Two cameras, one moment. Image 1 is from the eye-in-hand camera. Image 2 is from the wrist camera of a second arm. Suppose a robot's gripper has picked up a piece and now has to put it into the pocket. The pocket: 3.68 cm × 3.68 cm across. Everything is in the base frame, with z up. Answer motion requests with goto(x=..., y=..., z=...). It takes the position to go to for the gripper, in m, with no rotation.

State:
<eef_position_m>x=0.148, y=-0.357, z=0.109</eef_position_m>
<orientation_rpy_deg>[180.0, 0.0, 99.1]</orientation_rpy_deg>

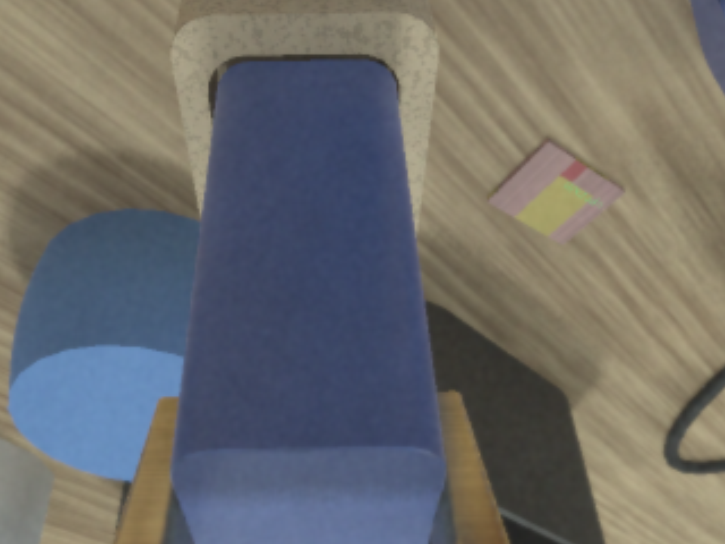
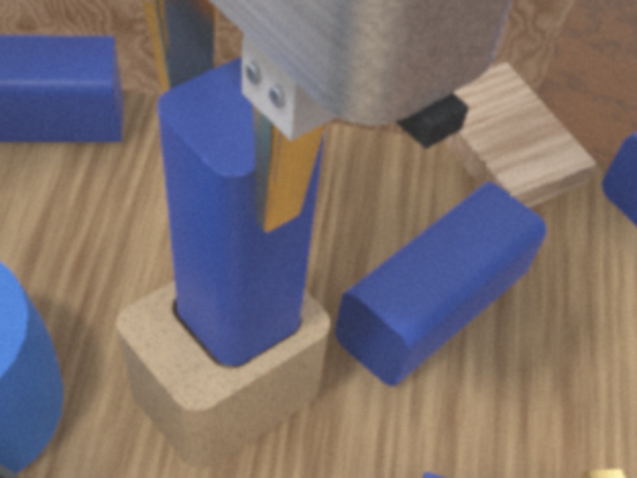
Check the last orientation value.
[180.0, 0.0, 99.1]

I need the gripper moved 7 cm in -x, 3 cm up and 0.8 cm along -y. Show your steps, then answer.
Now at x=0.148, y=-0.357, z=0.109
Move by x=-0.070, y=-0.008, z=0.030
x: 0.148 - 0.070 = 0.078
y: -0.357 - 0.008 = -0.365
z: 0.109 + 0.030 = 0.139
=> goto(x=0.078, y=-0.365, z=0.139)

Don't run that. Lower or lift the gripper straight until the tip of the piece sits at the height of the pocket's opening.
goto(x=0.148, y=-0.357, z=0.109)
